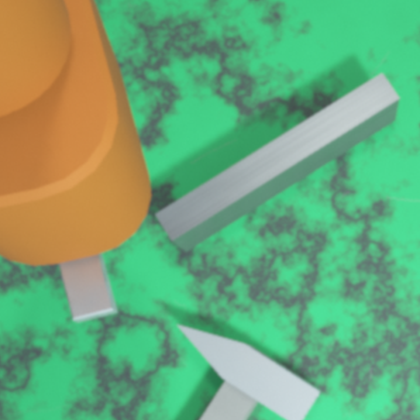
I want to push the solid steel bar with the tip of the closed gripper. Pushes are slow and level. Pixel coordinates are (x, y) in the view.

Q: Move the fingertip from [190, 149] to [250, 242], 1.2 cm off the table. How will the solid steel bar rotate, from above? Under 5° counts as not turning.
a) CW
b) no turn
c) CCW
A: c
